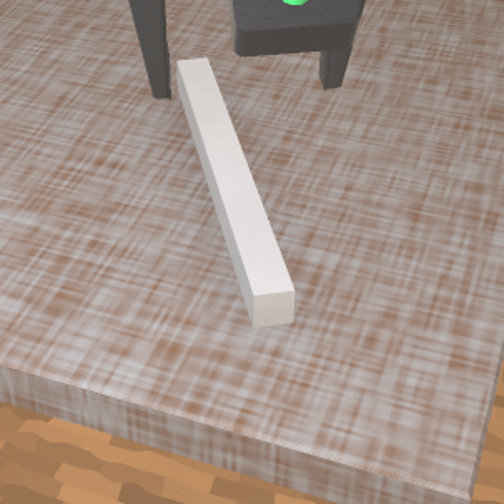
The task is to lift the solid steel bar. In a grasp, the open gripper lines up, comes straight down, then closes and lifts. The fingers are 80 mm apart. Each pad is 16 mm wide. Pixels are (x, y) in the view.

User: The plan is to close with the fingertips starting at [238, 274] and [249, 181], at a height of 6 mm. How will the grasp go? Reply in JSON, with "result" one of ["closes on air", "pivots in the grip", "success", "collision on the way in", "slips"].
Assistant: {"result": "collision on the way in"}
